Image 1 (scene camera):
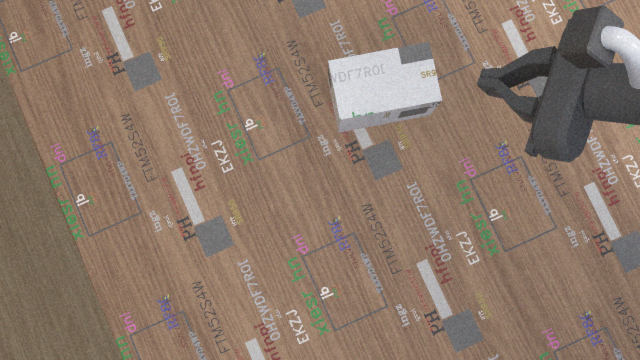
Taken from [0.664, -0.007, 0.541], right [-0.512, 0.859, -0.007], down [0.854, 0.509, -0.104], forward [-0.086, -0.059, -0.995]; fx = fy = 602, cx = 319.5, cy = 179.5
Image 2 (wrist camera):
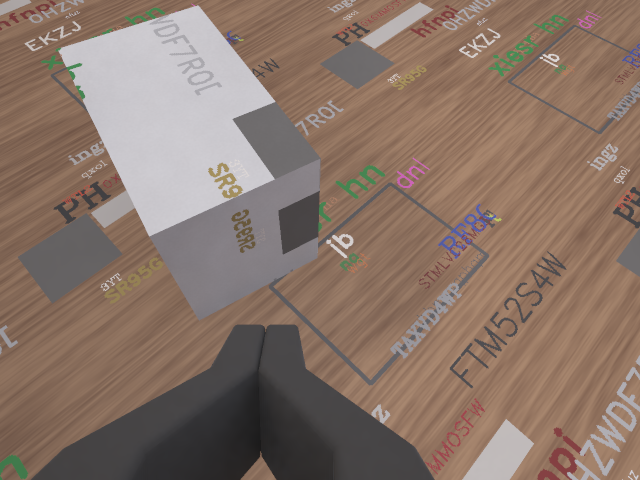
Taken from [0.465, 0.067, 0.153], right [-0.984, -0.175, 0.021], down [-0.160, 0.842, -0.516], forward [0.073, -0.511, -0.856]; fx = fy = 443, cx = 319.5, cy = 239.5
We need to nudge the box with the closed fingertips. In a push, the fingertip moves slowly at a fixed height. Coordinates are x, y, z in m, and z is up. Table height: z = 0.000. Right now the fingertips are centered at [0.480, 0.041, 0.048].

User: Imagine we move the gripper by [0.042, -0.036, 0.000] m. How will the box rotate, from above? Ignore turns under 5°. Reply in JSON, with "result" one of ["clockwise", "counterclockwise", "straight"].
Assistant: {"result": "clockwise"}

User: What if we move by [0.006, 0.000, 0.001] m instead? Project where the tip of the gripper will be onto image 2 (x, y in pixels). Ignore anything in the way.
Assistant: [243, 361]

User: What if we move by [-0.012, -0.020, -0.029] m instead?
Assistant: [325, 335]
